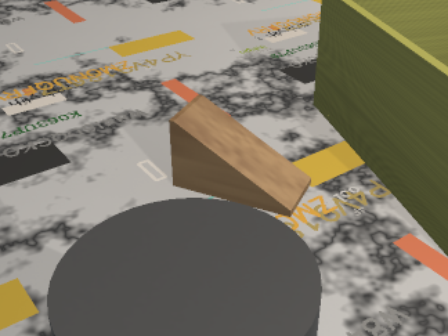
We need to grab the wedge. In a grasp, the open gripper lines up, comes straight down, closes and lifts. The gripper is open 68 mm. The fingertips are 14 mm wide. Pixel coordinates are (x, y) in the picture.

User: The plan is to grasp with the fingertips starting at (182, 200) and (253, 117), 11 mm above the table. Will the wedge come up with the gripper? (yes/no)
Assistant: yes
